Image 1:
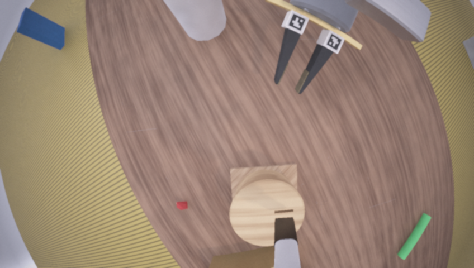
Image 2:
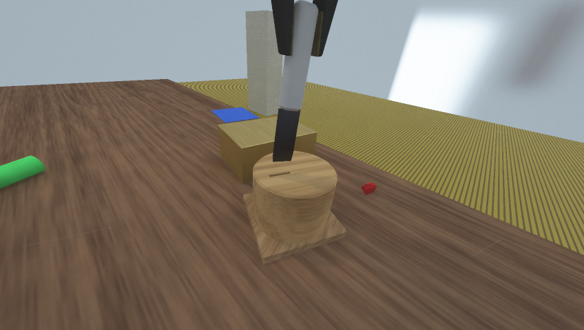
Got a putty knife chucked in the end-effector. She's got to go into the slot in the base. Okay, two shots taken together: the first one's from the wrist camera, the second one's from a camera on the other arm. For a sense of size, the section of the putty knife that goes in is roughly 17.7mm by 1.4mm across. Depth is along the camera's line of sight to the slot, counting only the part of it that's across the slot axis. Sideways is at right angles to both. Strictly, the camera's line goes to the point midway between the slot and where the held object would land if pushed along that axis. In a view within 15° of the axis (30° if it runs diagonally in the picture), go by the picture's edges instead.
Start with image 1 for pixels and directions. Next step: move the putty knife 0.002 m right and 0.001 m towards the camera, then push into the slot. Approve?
No. Tilt the putty knife's tail end 7° right, pivoting on its leading end. Then make that move, and push it straight in.

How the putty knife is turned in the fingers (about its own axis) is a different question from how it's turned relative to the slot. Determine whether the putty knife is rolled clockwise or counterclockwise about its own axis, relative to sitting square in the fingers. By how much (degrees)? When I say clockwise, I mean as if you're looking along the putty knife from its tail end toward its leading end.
1° clockwise
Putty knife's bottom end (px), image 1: [284, 217]
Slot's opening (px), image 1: [283, 211]
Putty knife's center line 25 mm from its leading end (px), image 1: [285, 232]
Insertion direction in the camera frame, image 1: [0.09, 0.01, 1.00]
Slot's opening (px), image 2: [279, 174]
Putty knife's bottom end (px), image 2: [282, 161]
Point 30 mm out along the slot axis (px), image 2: [281, 142]
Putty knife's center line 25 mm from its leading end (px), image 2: [286, 132]
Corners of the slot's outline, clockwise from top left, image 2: [268, 175], [289, 171], [290, 173], [269, 177]
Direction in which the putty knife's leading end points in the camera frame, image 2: [-0.15, 0.90, 0.42]
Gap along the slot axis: 0.012 m
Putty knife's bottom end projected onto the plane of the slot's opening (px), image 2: [281, 173]
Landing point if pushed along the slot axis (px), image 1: [282, 212]
